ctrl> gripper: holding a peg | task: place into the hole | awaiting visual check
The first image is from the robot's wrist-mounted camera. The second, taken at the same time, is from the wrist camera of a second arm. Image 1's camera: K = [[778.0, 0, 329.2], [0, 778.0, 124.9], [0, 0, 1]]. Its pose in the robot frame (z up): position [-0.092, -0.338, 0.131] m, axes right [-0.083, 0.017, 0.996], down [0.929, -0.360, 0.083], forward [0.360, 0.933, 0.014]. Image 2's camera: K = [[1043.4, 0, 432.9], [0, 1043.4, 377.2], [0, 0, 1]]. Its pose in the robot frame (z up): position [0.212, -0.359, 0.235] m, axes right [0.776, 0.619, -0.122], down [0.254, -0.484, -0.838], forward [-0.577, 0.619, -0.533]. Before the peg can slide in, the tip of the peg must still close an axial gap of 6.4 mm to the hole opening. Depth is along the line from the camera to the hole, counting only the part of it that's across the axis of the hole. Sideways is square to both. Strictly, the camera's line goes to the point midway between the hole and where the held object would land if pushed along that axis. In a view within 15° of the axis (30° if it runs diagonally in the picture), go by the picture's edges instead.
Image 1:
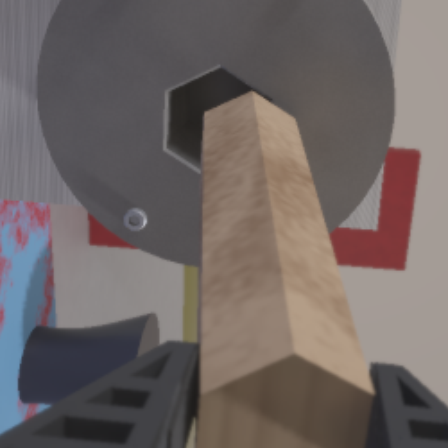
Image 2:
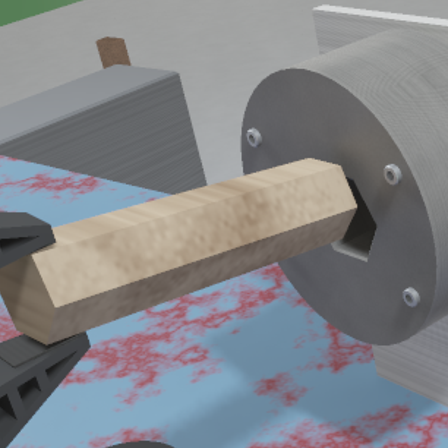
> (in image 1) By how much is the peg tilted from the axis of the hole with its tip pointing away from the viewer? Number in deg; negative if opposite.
-2
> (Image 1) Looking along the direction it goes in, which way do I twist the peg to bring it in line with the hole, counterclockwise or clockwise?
Twist it 2° counterclockwise.
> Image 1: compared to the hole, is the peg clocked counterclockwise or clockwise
clockwise
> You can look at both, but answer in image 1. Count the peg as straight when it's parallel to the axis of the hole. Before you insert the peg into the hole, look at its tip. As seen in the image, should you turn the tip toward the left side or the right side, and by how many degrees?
The right side, 11 degrees
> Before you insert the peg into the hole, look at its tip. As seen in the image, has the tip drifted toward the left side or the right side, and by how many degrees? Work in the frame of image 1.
The left side, 11 degrees
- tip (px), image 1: (247, 139)
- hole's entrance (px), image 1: (217, 125)
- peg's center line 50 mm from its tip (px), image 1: (259, 236)
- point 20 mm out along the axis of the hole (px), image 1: (205, 146)
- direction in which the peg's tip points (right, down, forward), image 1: [-0.14, -0.37, 0.92]
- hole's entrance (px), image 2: (343, 215)
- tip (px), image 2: (326, 198)
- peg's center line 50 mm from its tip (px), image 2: (199, 238)
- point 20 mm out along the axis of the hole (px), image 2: (294, 239)
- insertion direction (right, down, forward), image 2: [0.70, -0.45, 0.55]
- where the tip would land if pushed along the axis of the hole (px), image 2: (341, 191)
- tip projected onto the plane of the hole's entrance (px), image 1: (250, 133)
